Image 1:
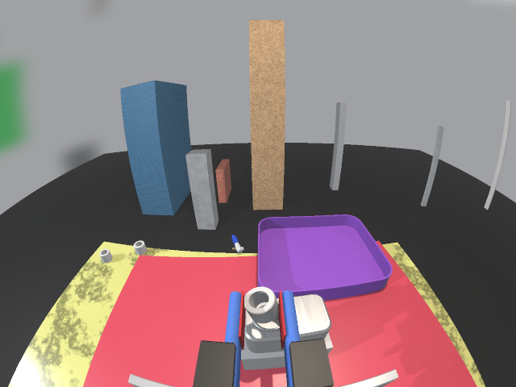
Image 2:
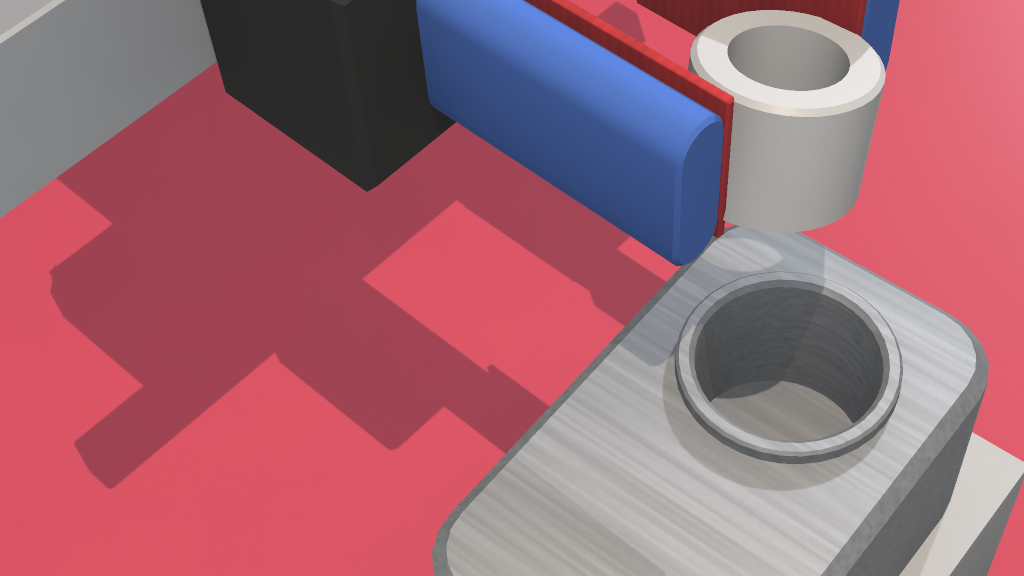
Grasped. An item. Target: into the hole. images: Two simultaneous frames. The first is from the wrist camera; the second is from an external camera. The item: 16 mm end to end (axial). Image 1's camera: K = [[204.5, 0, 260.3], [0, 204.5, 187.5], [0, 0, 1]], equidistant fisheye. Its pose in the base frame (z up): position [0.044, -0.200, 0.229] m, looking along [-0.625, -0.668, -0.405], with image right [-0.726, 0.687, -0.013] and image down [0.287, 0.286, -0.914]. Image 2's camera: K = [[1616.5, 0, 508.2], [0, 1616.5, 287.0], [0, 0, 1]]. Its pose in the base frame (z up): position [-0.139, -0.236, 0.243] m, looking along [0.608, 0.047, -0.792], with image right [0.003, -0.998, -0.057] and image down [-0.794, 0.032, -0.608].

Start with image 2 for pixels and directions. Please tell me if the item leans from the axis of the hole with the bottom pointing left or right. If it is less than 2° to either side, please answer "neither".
left
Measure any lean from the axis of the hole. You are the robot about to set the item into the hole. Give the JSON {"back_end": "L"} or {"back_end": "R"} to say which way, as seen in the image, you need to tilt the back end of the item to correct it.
{"back_end": "L"}
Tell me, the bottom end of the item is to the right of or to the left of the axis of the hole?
left
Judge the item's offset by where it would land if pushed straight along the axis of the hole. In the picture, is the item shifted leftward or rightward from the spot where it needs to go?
It's shifted leftward.
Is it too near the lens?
No
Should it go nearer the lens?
Yes
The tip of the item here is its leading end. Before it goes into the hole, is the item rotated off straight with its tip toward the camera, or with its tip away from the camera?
It's rotated with its tip toward the camera.
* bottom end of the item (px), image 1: x=264, y=310
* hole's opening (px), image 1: x=269, y=316
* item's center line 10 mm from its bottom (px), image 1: x=261, y=303
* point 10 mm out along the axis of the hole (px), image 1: x=269, y=310
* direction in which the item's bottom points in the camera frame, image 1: [0.24, 0.86, 0.46]
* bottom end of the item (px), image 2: x=766, y=175
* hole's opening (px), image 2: x=788, y=358
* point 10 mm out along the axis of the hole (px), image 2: x=795, y=311
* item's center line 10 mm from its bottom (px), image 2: x=779, y=104
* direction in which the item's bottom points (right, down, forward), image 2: [-0.05, 0.76, 0.64]
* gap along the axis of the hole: 25 mm
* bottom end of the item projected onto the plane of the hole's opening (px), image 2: x=753, y=300
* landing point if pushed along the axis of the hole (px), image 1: x=264, y=325
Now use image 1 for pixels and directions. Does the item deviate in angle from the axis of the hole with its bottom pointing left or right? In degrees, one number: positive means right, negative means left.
13
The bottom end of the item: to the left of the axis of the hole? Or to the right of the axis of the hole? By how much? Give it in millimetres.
4 mm left
